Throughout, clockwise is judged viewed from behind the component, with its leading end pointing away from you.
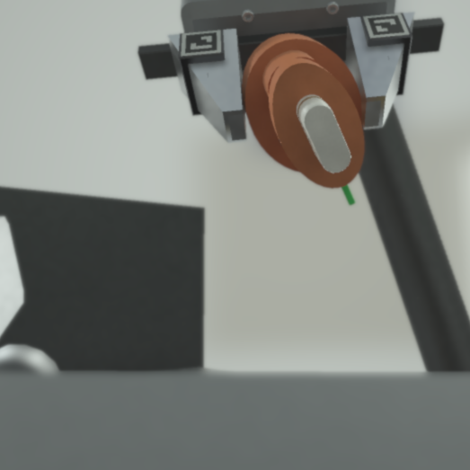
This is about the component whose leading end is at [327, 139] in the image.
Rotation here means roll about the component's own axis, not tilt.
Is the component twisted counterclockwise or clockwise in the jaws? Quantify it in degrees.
20° clockwise
